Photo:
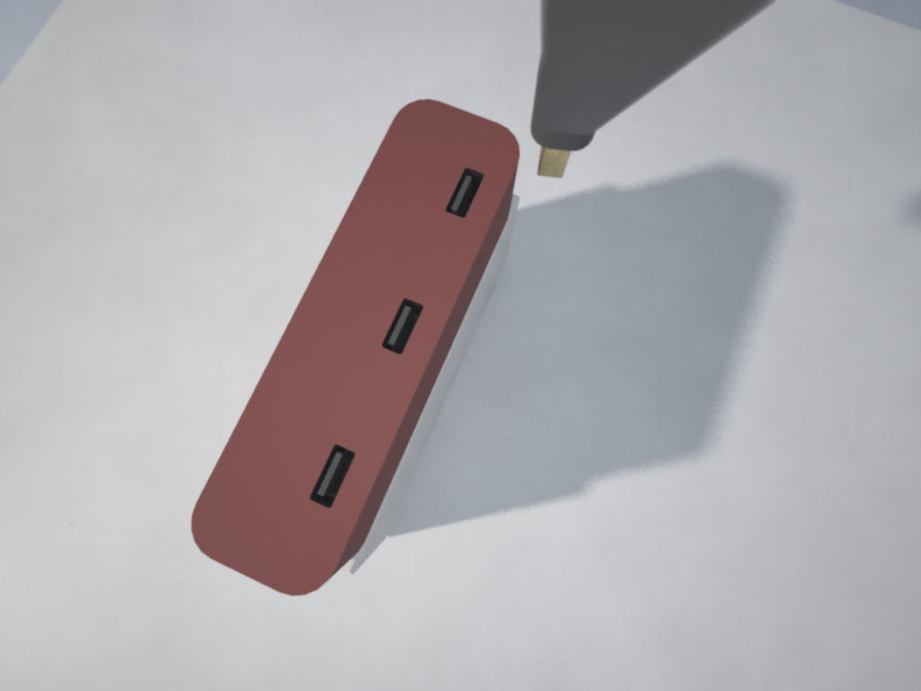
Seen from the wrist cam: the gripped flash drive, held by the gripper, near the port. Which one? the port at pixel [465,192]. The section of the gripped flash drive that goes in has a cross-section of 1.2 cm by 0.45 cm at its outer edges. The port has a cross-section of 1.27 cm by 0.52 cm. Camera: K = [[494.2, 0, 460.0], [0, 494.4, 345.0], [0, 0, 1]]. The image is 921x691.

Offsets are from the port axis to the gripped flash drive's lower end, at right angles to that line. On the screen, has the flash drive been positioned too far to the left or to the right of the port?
It has been positioned too far to the right.
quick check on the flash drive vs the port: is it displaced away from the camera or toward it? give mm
toward the camera, 5.5 mm
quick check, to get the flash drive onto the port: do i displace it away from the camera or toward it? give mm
away from the camera, 5.5 mm
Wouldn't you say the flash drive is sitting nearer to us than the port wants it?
Yes
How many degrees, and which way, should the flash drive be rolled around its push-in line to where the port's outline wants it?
15° clockwise.
